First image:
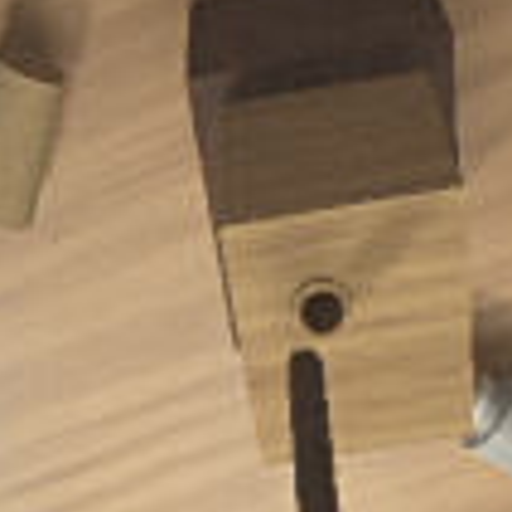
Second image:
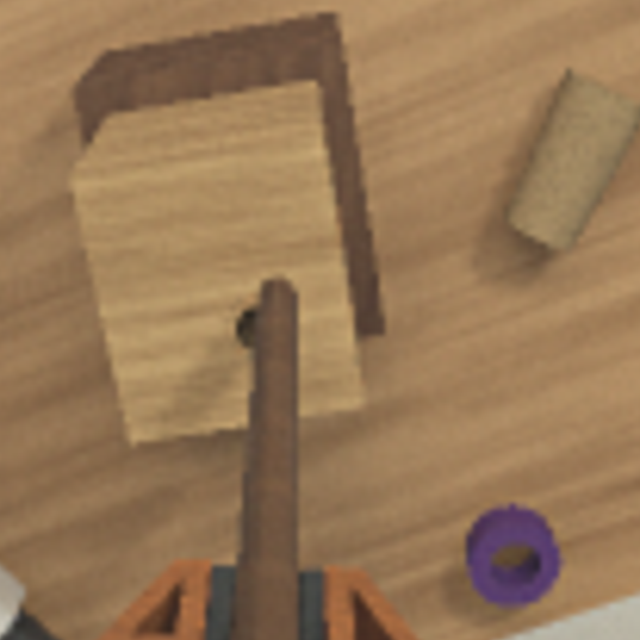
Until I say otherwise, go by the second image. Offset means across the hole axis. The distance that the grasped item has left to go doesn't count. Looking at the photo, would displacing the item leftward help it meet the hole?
Yes

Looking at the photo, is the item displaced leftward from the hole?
No

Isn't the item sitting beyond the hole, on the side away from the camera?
No

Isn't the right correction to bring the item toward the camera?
No

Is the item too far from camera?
No
